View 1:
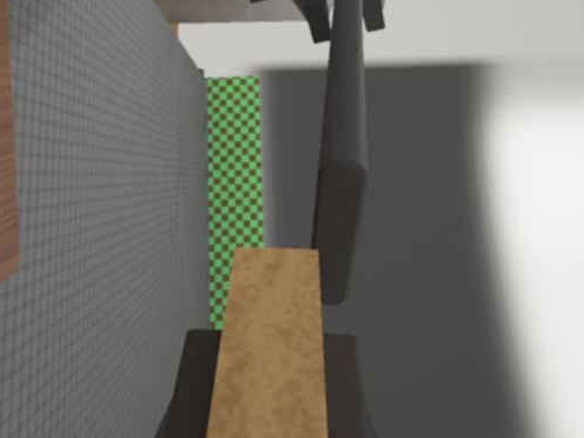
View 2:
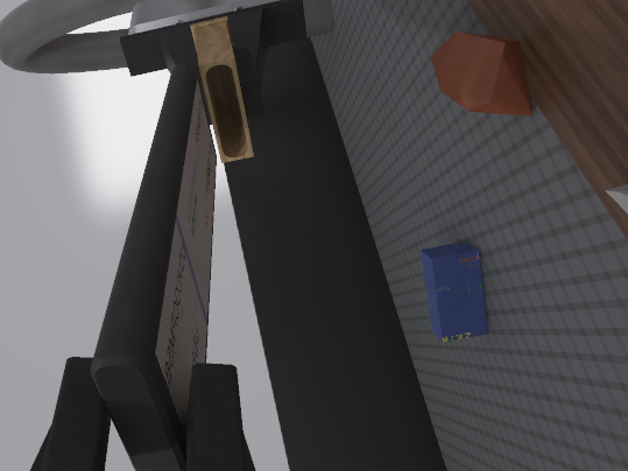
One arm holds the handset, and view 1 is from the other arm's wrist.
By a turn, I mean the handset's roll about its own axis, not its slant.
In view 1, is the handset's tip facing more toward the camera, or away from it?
toward

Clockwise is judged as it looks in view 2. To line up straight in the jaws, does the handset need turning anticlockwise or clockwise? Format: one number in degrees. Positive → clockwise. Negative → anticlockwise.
+16.8

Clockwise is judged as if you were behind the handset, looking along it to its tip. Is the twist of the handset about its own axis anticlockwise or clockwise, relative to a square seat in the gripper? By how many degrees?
anticlockwise, 16.8°

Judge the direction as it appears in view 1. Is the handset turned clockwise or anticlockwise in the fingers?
clockwise
